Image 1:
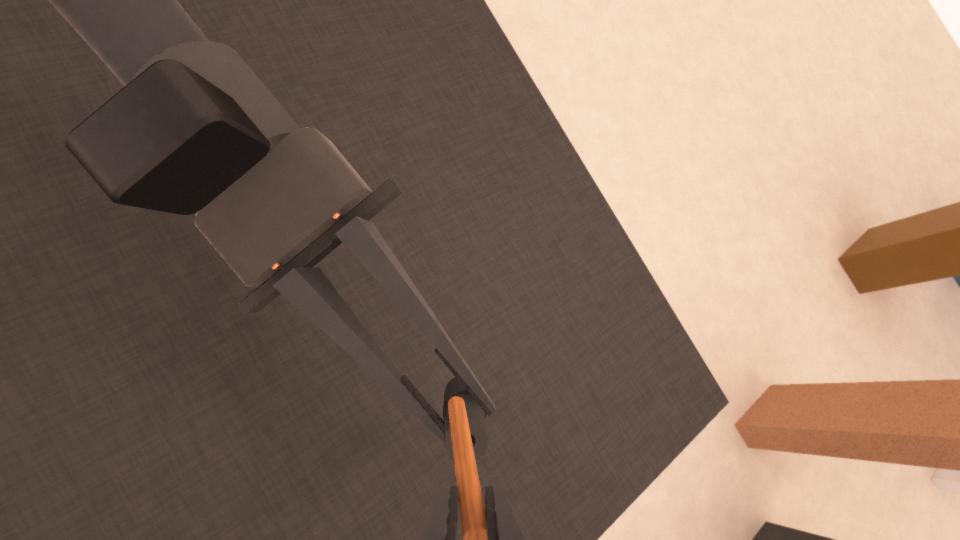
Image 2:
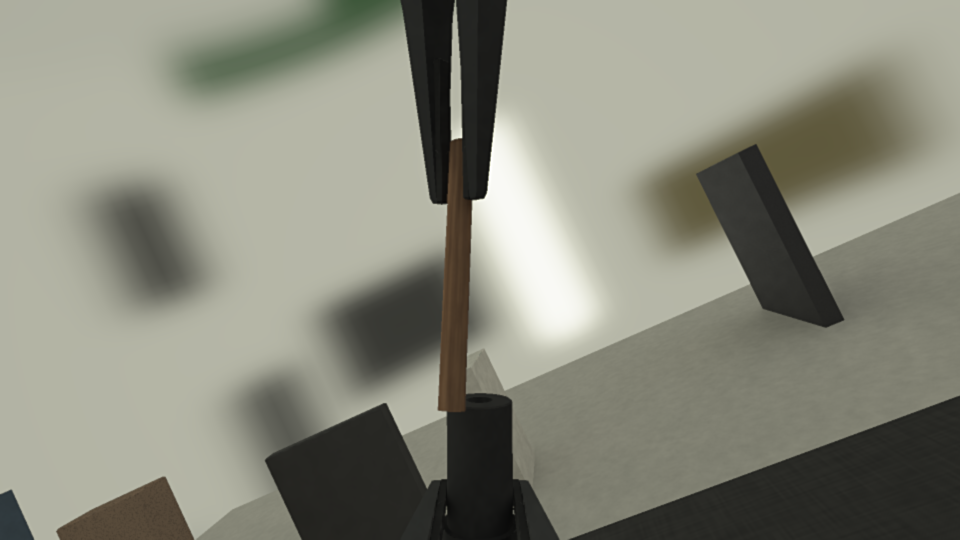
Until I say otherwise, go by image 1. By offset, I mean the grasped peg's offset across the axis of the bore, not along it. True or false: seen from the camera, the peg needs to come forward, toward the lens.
False
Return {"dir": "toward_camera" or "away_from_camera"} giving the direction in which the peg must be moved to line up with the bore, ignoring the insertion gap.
{"dir": "away_from_camera"}
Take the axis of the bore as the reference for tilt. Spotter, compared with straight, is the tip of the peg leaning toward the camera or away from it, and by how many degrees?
Toward the camera, 8°
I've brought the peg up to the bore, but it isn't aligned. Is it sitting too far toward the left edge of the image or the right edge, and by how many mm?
The left edge, 4 mm
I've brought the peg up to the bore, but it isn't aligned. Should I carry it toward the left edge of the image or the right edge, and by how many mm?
The right edge, 4 mm
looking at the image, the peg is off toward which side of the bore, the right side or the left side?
the left side
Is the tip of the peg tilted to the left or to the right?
The tip is tilted to the left.
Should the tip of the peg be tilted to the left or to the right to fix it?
The tip should be tilted to the right.
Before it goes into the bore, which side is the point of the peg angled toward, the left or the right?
It's angled toward the left.
